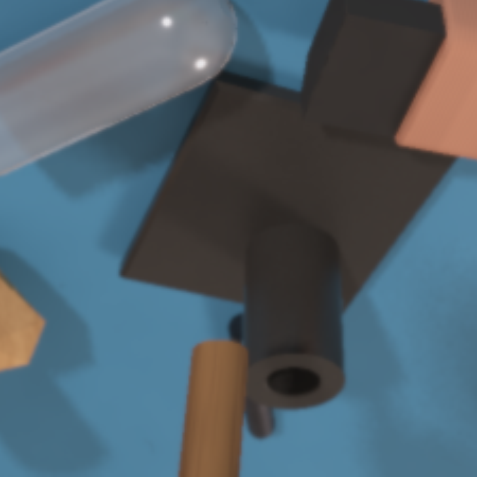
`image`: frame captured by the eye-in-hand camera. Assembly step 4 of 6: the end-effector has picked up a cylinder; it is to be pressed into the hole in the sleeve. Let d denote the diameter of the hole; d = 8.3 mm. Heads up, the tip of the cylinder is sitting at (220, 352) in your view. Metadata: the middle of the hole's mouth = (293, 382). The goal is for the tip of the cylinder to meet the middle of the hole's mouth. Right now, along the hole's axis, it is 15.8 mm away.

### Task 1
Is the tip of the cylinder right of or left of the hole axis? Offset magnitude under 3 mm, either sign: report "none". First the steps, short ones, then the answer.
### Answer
Leading end at (220, 352), hole at (293, 382)
Gap along the axis ≈ 15.8 mm
Pushed straight in, it lands at (226, 245)
Its miss has a component of 69.8 px left
Scale that way ≈ 6.98 px/mm
Offset = 69.8 / 6.98 = 10.0 mm
Final answer: Left
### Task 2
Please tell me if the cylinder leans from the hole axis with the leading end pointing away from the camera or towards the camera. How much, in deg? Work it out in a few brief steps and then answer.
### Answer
If it were straight, the cylinder would be seen about 58° from end-on
It's seen about 65° from end-on
Its tail end leans 65 - 58 = 7° away from the camera, so its leading end points towards the camera
Final answer: 7° towards
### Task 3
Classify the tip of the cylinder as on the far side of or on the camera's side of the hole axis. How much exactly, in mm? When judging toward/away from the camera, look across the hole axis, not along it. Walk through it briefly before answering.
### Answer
Leading end at (220, 352), hole at (293, 382)
Gap along the axis ≈ 15.8 mm
Pushed straight in, it lands at (226, 245)
Its miss has a component of 136.1 px towards the camera
Scale that way ≈ 4.0 px/mm
Offset = 136.1 / 4.0 = 34.0 mm
Final answer: 34.0 mm to the camera's side
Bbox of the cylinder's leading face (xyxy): [192, 339, 248, 365]
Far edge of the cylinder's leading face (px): (220, 365)
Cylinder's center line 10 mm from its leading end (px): (212, 435)
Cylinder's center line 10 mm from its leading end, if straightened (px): (215, 431)
